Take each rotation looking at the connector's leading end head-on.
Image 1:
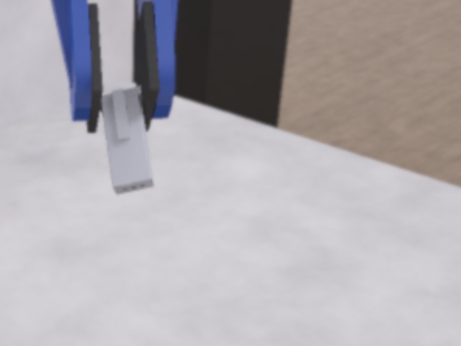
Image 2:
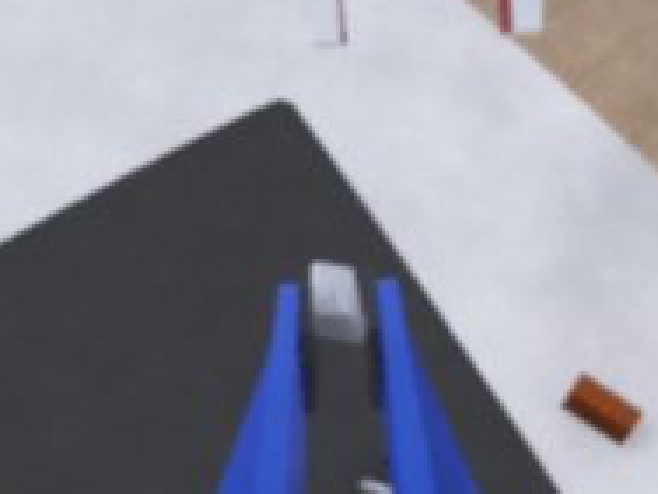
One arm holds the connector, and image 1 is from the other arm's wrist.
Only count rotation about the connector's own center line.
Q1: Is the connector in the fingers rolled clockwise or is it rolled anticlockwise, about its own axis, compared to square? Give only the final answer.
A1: Anticlockwise

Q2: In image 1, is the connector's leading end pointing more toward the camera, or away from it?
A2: Toward
